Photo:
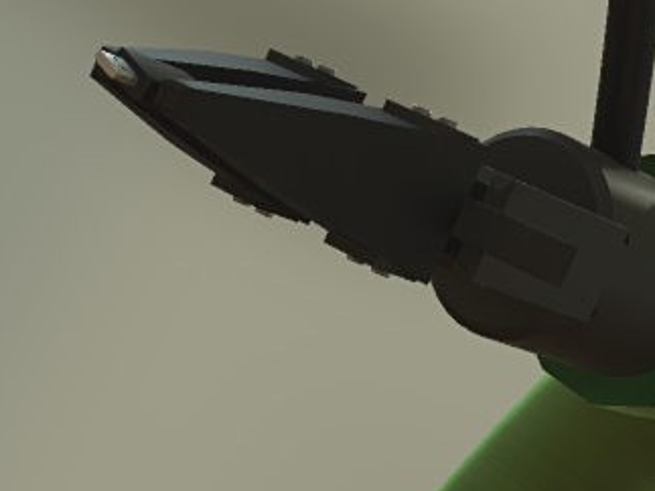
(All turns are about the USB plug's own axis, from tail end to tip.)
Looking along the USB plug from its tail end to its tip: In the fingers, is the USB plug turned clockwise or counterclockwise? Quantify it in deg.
Counterclockwise, 18 degrees

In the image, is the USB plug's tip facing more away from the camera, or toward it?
Toward

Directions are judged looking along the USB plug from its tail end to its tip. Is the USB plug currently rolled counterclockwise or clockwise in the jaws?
Counterclockwise

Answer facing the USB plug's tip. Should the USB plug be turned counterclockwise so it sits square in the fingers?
Yes
